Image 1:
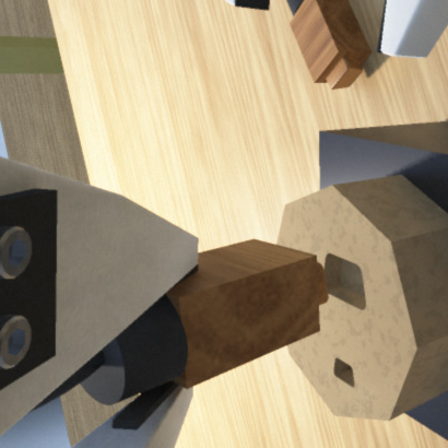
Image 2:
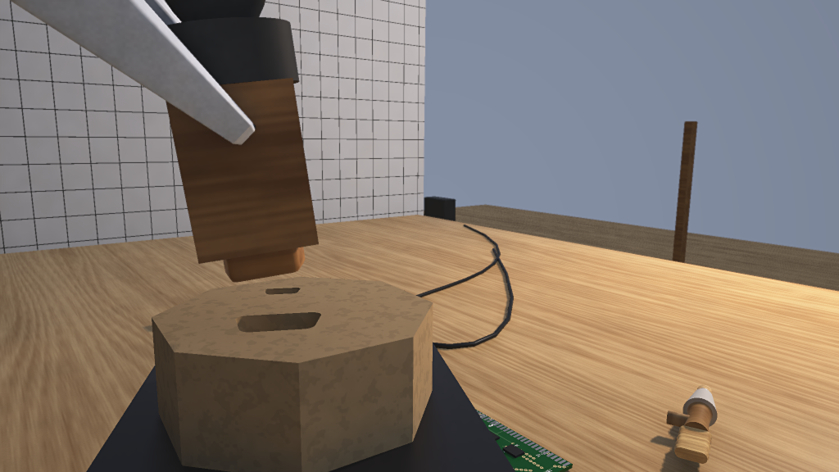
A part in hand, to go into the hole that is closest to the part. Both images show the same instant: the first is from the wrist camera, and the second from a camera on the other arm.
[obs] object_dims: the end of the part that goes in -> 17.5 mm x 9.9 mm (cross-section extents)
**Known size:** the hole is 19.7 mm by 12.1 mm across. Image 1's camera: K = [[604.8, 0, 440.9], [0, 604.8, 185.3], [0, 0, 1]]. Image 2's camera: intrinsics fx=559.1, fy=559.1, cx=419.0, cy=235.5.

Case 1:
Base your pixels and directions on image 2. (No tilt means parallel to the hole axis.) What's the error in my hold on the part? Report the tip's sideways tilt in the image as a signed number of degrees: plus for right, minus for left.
7.4°

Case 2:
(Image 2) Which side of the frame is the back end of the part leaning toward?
Left

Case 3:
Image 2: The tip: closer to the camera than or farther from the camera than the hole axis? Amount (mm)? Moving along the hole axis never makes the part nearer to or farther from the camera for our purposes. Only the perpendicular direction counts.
Closer, 5 mm

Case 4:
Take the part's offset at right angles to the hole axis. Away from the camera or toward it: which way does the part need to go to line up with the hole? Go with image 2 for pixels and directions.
away
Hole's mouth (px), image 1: x=343, y=280
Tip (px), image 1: x=305, y=276
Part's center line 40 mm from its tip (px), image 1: x=146, y=329
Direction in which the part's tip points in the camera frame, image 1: [0.61, -0.15, 0.78]
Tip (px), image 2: x=266, y=272
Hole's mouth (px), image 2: x=278, y=321
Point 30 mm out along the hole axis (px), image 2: x=273, y=191
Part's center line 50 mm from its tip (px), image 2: x=223, y=32
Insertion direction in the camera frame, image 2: [-0.01, 0.99, 0.17]
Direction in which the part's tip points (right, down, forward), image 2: [0.12, 0.97, 0.20]
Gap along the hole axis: 13 mm
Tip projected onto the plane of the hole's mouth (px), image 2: x=268, y=329
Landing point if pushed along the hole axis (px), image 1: x=347, y=265

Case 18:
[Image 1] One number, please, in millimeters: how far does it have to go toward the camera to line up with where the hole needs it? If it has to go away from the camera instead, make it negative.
-4 mm

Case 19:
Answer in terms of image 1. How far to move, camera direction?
4 mm away from the camera.
